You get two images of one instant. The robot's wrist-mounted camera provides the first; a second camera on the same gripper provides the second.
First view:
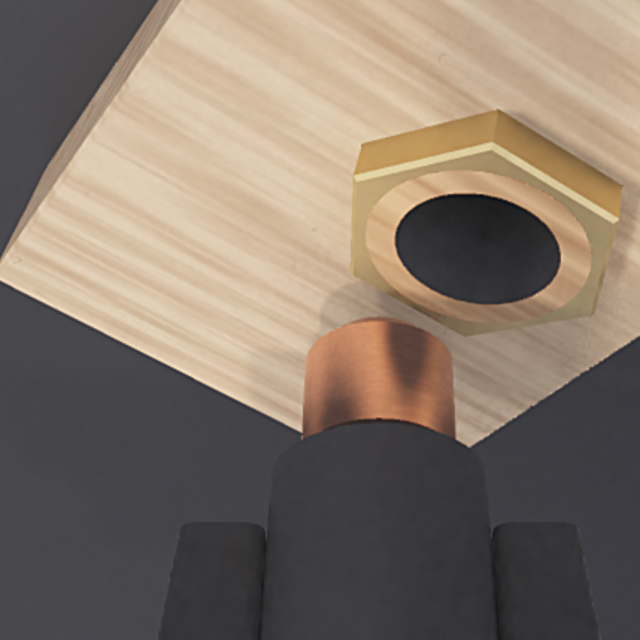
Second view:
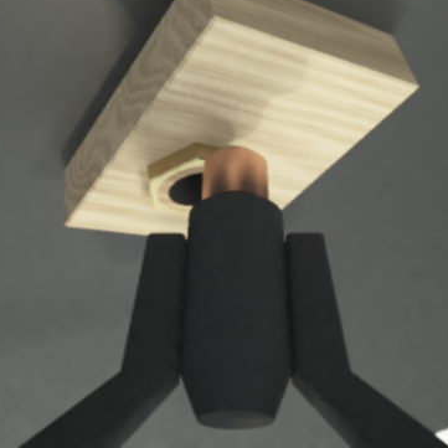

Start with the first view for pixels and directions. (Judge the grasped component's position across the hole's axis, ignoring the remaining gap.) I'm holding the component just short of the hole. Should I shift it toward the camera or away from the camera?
I should shift it toward the camera.
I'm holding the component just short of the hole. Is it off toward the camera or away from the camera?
It's off away from the camera.
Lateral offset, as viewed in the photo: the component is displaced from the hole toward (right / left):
Left
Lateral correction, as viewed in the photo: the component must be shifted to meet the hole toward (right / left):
Right
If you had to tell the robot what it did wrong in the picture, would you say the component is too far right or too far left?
I'd say it's too far left.
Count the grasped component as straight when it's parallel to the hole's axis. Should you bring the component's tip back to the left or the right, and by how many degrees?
The right, 11°
